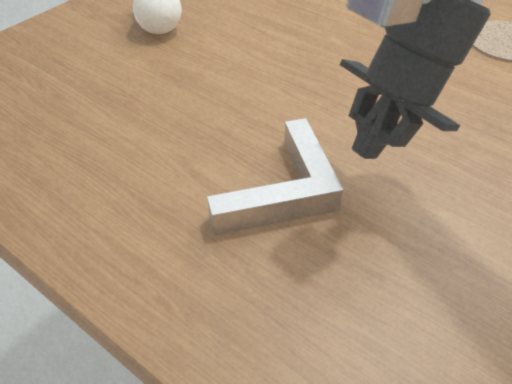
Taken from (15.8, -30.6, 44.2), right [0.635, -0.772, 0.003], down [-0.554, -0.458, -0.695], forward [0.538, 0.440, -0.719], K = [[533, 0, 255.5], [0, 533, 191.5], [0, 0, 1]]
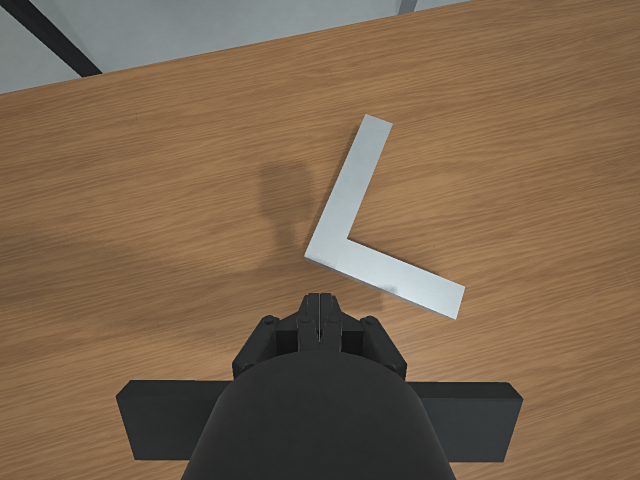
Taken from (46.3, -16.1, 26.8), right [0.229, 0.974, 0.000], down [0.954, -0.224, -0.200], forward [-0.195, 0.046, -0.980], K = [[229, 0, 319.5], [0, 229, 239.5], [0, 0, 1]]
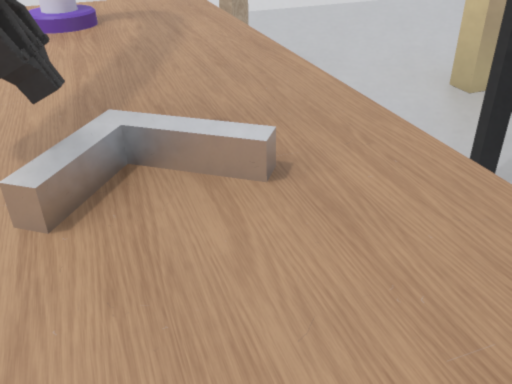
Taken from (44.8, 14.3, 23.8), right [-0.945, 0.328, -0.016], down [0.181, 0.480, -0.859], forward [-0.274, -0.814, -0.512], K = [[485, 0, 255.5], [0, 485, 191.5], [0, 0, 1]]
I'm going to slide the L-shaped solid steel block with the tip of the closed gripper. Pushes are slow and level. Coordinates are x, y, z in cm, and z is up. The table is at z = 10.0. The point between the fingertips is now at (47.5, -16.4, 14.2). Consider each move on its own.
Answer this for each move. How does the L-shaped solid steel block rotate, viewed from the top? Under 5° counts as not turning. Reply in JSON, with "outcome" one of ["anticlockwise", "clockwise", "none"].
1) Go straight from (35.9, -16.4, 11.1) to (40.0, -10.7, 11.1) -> {"outcome": "clockwise"}
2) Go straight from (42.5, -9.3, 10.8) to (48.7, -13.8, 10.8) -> {"outcome": "clockwise"}
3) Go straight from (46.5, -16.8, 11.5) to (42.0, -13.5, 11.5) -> {"outcome": "clockwise"}
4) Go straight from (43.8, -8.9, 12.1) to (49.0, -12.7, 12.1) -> {"outcome": "clockwise"}
